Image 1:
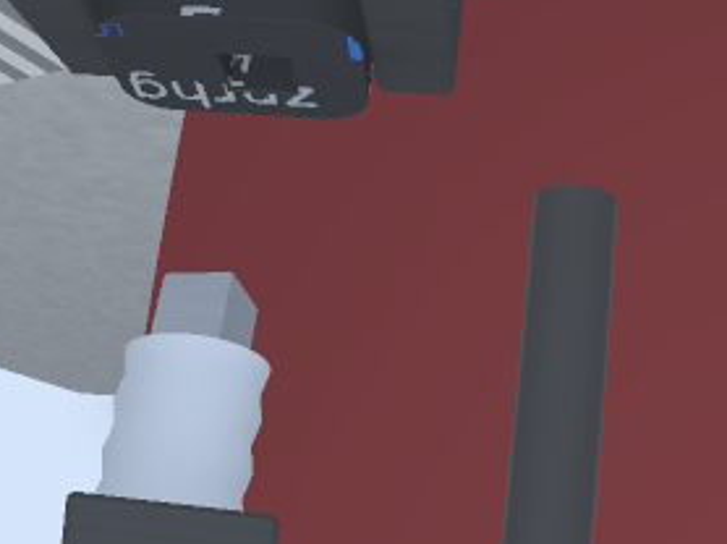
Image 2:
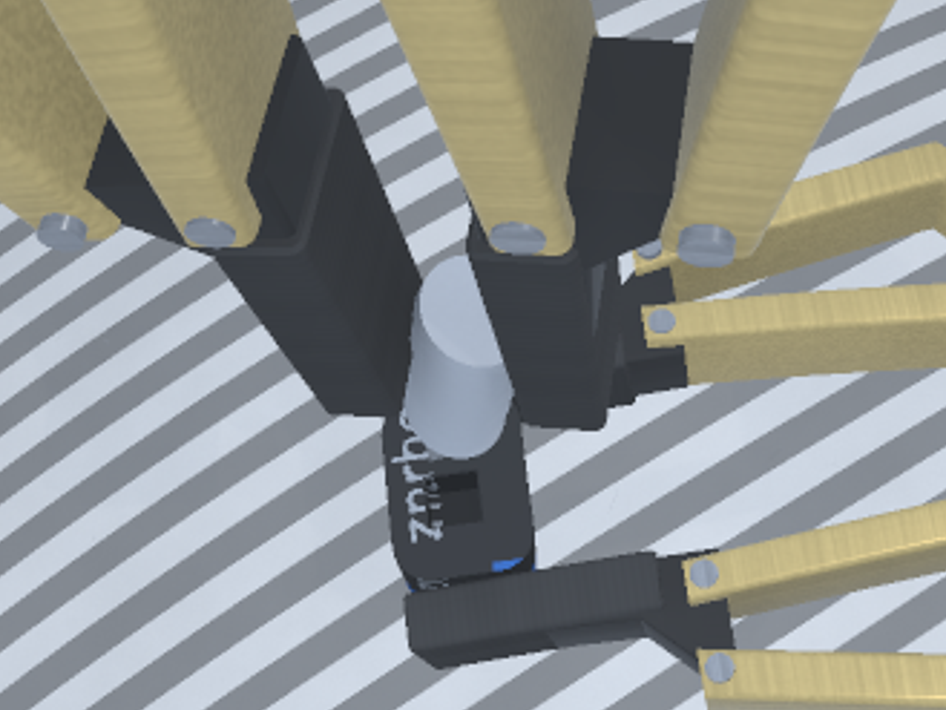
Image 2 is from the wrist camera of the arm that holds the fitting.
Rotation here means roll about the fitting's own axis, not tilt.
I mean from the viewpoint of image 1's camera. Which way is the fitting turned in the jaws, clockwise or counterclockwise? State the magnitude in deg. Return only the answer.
27.2 degrees counterclockwise
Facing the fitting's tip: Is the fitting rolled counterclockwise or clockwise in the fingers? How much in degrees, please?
27.2 degrees clockwise
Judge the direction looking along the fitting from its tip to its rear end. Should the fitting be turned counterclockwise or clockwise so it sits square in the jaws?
Counterclockwise
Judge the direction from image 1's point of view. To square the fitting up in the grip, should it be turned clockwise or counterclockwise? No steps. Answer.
Clockwise
